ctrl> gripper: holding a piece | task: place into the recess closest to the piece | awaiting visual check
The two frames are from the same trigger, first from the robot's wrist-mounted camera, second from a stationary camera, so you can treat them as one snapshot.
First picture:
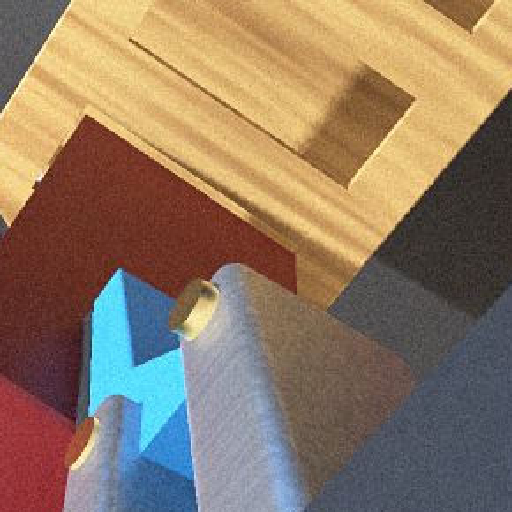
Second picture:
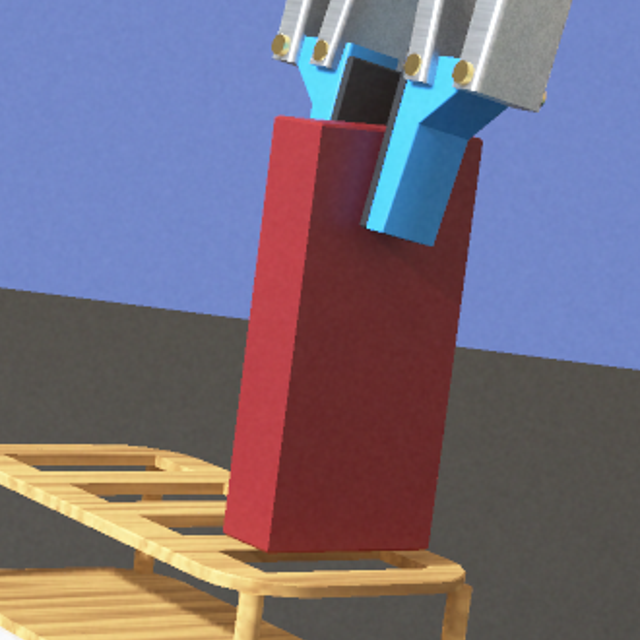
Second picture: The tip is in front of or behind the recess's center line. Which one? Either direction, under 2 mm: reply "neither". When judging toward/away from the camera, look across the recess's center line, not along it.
neither
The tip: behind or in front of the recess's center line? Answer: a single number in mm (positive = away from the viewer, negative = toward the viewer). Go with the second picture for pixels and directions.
0.3
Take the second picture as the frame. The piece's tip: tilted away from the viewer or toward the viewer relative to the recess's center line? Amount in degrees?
0°
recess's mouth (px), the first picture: [164, 217]
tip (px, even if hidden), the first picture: [164, 221]
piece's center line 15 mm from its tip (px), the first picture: [154, 253]
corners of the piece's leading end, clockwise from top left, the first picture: [87, 117], [290, 254], [236, 321], [40, 189]
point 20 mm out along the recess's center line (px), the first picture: [151, 260]
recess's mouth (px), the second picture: [325, 559]
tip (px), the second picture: [325, 542]
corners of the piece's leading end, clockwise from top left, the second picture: [226, 535], [380, 533], [423, 550], [268, 553]
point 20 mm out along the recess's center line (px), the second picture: [337, 465]
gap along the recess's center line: 3.4 mm
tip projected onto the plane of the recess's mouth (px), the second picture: [323, 558]
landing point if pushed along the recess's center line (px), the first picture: [166, 215]
